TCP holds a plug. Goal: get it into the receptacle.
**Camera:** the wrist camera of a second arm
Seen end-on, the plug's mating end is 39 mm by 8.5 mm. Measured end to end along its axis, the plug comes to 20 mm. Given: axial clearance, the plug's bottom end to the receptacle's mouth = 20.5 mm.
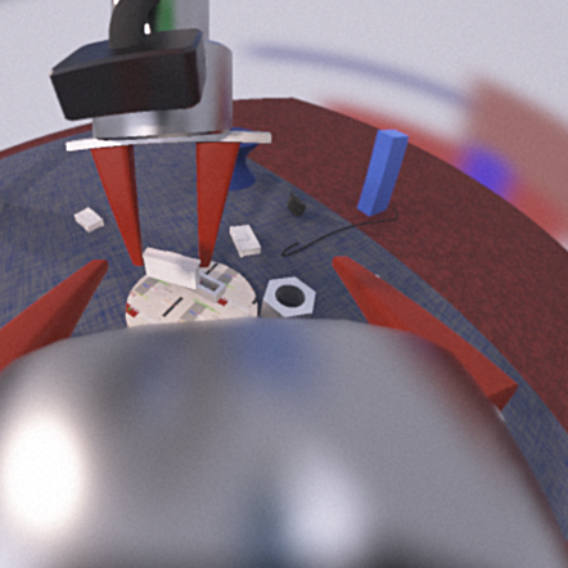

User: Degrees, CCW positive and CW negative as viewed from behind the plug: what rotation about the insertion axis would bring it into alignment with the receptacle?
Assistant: -15°
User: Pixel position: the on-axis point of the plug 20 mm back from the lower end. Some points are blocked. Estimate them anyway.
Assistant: (170,258)
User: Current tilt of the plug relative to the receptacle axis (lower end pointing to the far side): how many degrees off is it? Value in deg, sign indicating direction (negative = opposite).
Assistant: 0
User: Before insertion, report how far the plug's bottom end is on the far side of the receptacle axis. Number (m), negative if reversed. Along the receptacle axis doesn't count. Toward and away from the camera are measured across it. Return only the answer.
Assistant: -0.0190
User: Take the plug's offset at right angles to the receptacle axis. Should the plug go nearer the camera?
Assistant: No
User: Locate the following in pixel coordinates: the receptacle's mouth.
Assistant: (197,278)
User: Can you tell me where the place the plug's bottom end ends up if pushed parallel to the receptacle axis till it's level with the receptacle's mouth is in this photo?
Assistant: (175,297)
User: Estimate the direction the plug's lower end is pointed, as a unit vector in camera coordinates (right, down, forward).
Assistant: [0.00, 0.73, 0.69]
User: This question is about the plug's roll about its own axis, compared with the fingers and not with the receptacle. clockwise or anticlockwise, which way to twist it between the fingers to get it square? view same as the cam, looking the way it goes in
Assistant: anticlockwise
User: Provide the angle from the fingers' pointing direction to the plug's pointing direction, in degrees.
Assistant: 13°
